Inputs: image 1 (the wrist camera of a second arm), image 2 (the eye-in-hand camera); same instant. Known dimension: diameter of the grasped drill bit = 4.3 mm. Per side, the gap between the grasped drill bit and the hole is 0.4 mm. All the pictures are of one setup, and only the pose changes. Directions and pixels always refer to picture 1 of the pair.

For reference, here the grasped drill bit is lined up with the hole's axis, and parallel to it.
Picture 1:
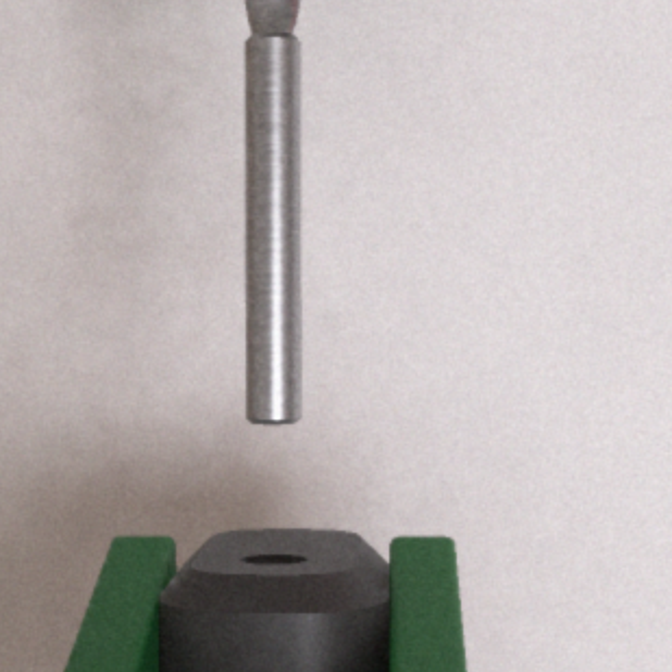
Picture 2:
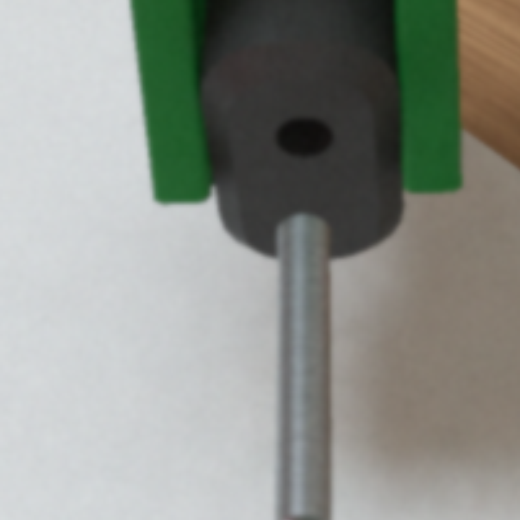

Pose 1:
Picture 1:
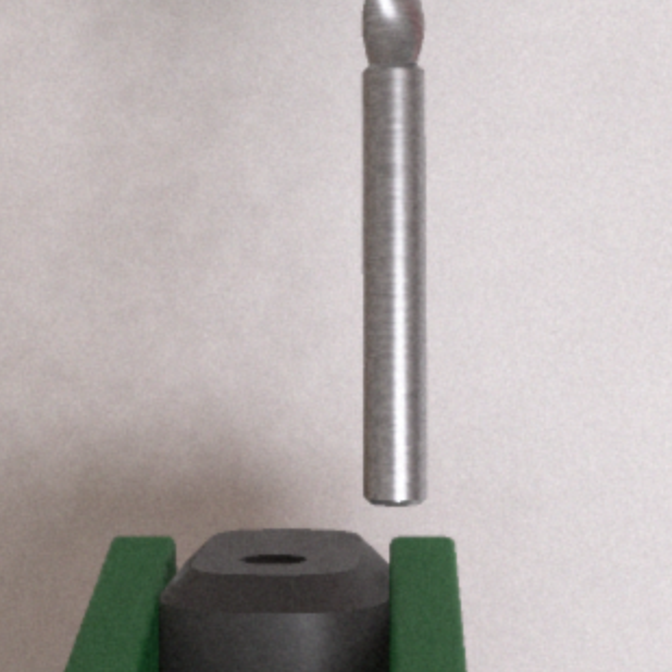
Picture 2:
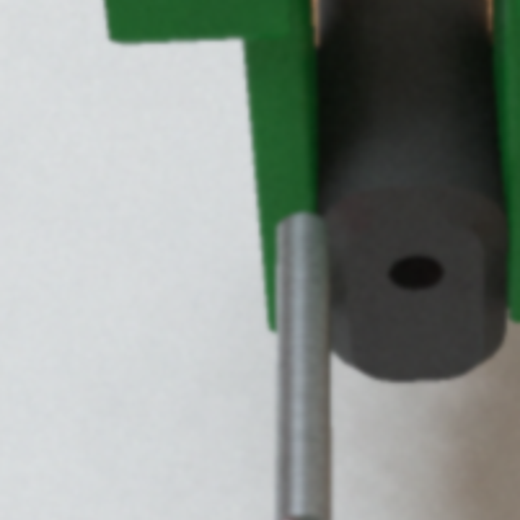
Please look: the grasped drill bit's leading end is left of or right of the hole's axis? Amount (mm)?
right, 9 mm
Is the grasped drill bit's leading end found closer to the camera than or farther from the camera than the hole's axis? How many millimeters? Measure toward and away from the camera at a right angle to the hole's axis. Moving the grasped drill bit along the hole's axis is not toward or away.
closer, 14 mm
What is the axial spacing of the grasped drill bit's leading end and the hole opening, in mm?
6 mm

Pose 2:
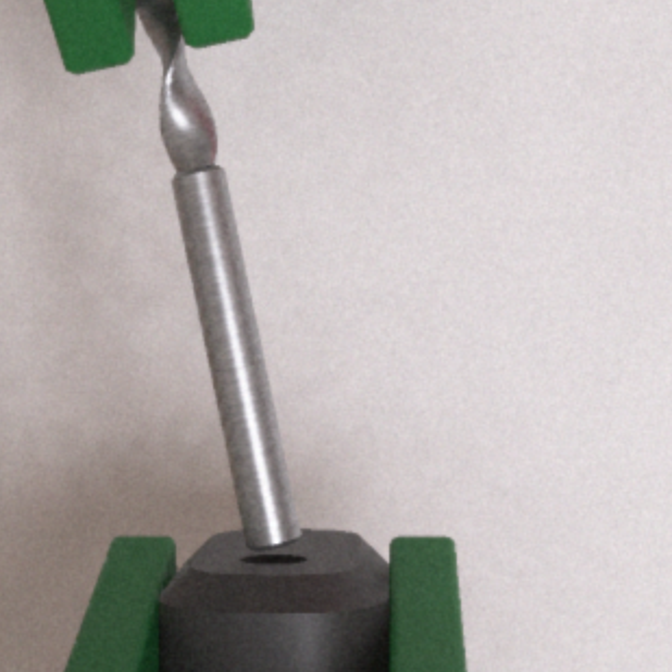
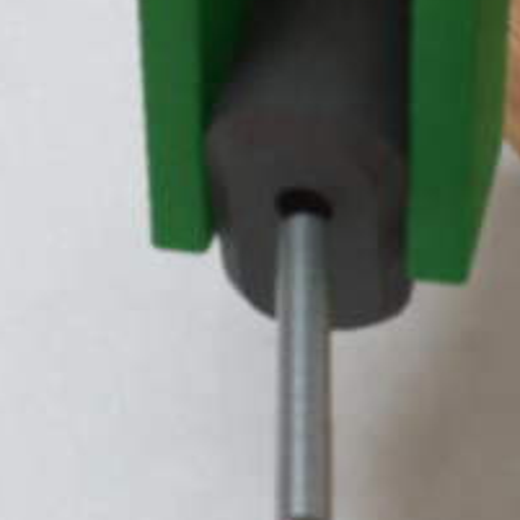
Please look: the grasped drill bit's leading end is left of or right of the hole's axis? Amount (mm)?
0 mm
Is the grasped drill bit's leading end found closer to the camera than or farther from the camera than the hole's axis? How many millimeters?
farther, 2 mm
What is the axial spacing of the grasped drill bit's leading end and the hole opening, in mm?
1 mm

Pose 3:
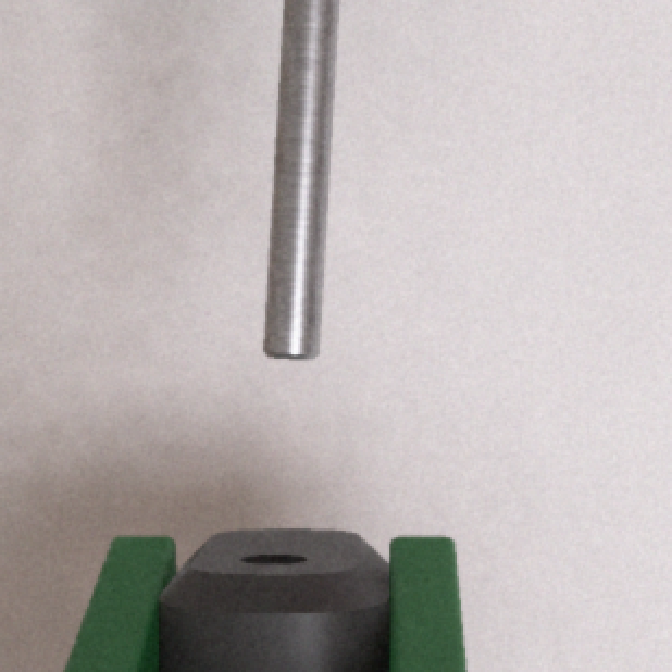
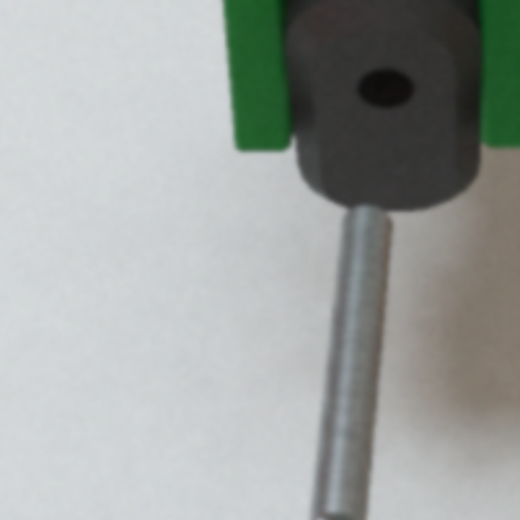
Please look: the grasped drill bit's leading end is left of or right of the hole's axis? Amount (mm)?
right, 1 mm
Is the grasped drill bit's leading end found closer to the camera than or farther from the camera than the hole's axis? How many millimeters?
0 mm
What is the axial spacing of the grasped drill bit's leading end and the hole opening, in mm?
15 mm
